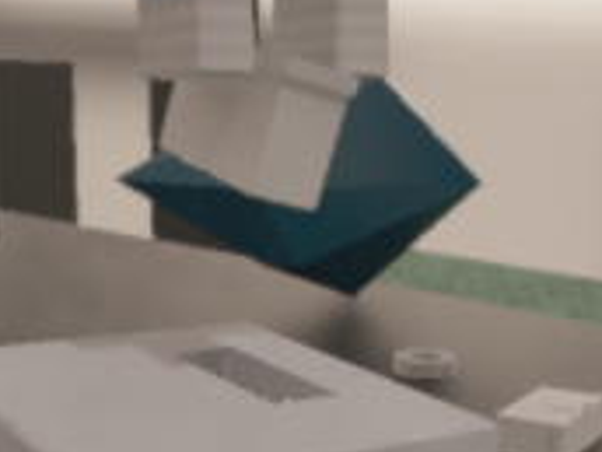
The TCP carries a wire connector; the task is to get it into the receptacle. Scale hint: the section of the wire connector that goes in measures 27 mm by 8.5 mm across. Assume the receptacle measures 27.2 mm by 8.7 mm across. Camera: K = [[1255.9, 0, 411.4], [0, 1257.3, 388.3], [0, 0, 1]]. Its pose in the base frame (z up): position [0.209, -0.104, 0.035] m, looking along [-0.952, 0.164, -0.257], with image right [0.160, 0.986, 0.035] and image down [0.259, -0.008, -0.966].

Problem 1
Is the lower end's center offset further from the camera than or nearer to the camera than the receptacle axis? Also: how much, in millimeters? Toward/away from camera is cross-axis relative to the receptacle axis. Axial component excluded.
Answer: Further, 5 mm
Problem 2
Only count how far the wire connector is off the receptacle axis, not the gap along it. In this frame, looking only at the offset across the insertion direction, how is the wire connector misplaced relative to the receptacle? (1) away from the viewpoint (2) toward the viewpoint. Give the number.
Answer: 1
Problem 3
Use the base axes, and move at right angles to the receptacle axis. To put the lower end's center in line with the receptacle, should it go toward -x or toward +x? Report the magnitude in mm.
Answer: +x, 5 mm
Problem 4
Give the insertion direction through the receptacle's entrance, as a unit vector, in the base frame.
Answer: [0.00, 0.00, -1.00]
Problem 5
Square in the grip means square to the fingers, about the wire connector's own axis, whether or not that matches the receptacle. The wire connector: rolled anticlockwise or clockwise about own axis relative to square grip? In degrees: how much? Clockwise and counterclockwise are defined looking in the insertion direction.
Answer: Clockwise, 1°
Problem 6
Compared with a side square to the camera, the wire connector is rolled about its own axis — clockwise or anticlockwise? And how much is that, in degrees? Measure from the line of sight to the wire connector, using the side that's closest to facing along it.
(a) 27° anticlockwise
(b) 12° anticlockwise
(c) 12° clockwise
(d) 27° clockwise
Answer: a
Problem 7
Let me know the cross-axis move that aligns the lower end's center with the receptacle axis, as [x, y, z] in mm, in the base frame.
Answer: [4.6, 2.2, 0.0]
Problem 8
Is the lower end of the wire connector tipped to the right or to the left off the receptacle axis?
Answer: Left
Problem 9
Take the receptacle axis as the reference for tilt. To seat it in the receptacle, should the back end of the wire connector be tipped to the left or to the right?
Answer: left
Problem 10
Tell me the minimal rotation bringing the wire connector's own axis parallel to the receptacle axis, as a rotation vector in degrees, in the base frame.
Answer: [16, 0, 0]
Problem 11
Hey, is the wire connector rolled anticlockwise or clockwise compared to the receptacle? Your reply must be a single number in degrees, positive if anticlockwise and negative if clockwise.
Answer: -1
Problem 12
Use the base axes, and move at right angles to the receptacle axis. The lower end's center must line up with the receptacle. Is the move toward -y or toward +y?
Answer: +y
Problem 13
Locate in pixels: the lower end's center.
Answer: (232, 177)
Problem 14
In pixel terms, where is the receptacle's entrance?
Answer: (251, 373)
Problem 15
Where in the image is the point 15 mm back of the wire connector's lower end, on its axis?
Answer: (266, 55)
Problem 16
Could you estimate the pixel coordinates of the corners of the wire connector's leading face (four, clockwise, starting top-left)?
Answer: (158, 147), (217, 162), (314, 211), (249, 195)
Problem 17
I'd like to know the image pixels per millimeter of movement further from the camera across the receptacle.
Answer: 2.0
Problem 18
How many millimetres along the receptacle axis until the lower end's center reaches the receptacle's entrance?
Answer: 23 mm
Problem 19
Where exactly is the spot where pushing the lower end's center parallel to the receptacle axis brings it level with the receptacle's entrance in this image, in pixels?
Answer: (232, 364)
